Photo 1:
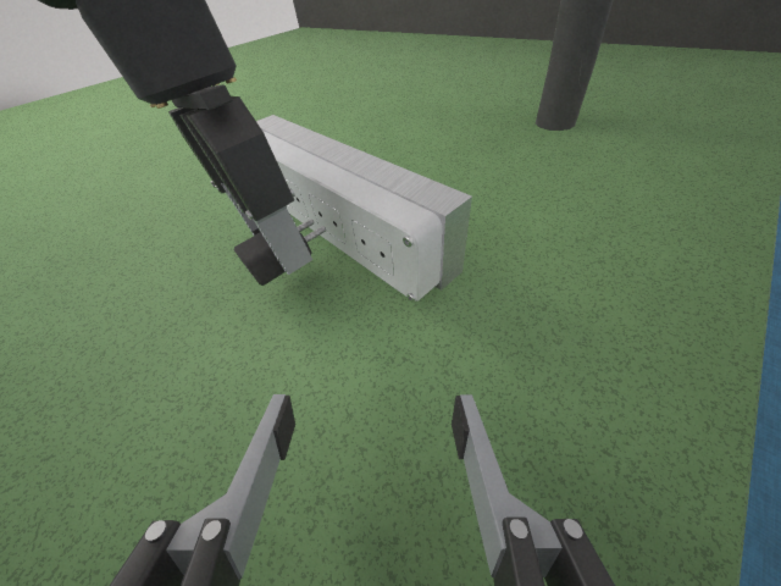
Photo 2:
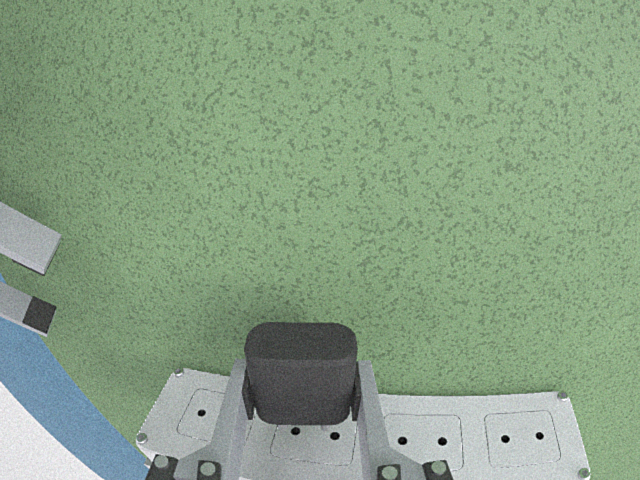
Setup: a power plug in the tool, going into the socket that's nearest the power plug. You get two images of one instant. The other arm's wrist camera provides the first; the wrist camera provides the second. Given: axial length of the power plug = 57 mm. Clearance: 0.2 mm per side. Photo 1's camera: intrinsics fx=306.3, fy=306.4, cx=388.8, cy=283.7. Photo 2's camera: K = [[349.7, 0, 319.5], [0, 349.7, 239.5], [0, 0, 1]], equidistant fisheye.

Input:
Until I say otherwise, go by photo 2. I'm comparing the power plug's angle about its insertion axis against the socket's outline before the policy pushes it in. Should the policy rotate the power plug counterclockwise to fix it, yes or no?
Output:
No.

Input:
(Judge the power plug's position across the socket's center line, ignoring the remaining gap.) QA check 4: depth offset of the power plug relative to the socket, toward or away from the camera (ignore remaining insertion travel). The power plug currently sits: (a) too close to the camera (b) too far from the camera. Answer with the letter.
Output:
a

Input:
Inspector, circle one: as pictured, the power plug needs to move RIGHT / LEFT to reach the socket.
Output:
Right

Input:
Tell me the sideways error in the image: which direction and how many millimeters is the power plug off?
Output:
Left, 4.4 mm
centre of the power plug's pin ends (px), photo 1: (318, 224)
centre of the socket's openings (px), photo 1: (327, 218)
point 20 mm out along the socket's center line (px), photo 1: (305, 232)
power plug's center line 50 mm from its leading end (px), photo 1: (256, 261)
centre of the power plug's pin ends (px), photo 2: (304, 427)
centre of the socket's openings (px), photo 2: (315, 433)
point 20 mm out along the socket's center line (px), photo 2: (311, 412)
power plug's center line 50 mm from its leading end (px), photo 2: (301, 354)
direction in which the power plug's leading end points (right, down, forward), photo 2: [-0.01, 0.88, 0.47]
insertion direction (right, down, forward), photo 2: [0.07, 0.86, 0.50]
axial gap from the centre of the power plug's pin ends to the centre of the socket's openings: 10.0 mm
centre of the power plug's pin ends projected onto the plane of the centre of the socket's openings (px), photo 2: (306, 437)
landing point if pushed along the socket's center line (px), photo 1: (329, 218)

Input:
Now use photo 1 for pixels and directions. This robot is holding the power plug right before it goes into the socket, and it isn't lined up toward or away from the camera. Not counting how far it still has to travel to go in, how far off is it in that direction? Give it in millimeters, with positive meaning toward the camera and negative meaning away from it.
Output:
+4.5 mm
